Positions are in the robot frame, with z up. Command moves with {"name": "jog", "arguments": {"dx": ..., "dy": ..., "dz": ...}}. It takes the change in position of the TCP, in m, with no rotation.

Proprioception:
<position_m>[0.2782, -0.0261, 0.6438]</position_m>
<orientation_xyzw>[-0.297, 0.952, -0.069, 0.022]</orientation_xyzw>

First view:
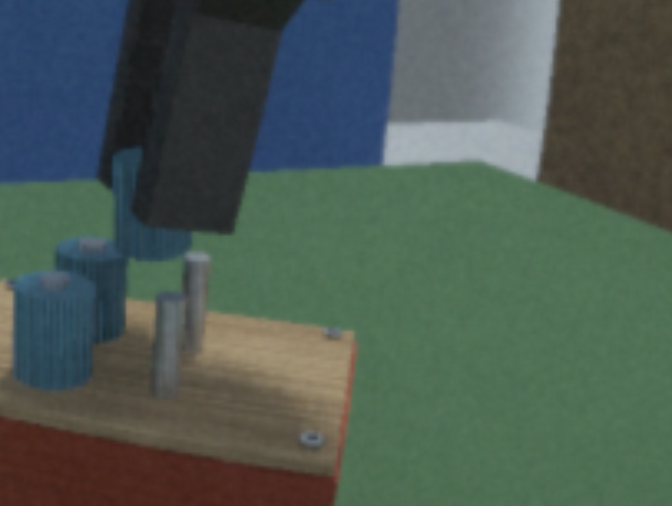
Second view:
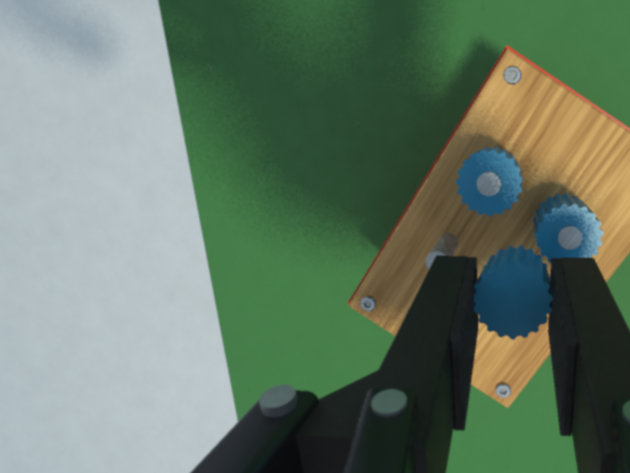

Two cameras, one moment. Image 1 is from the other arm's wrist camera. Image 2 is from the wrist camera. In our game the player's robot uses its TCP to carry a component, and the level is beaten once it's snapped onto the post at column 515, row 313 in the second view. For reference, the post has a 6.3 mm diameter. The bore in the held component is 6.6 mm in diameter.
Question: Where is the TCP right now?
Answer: [0.2782, -0.0261, 0.6438]
